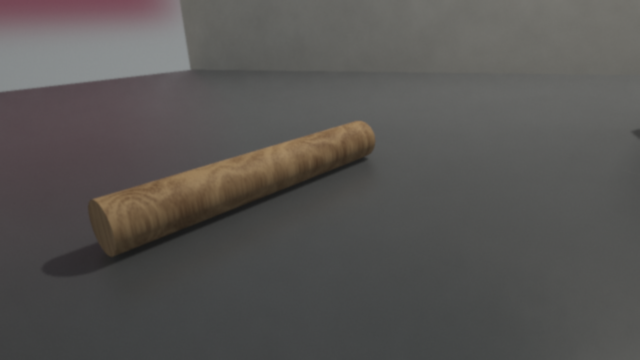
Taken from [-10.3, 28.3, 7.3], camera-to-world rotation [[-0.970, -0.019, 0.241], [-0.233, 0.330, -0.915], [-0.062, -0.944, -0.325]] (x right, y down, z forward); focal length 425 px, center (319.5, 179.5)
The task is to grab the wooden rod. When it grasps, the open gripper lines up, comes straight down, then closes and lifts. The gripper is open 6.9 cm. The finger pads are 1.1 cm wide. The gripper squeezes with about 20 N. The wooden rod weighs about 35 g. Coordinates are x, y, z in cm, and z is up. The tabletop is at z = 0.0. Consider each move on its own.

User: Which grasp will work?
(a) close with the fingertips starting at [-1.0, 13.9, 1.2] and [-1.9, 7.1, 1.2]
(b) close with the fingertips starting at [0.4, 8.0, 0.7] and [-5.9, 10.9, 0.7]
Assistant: (b)

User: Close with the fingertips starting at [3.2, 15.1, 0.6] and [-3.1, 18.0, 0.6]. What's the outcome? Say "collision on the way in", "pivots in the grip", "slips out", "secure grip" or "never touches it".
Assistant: secure grip

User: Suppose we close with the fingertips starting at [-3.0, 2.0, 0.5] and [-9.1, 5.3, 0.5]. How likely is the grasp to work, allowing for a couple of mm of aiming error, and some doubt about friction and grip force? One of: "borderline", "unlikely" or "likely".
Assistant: likely

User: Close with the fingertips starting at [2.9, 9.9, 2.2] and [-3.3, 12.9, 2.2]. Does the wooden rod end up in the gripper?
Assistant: No

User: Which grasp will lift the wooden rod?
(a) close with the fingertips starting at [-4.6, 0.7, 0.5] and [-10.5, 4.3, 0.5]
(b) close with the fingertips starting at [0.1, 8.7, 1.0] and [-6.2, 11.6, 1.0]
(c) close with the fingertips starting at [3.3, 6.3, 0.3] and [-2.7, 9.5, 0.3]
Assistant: (b)

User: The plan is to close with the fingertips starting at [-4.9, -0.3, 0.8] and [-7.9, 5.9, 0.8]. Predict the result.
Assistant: A finger catches its edge, and pushes it aside.

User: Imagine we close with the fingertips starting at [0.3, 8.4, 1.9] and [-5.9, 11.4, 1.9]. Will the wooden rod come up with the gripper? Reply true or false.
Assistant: false

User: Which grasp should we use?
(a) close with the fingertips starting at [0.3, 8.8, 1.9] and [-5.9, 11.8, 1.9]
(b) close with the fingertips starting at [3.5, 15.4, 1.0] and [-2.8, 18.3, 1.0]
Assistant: (b)
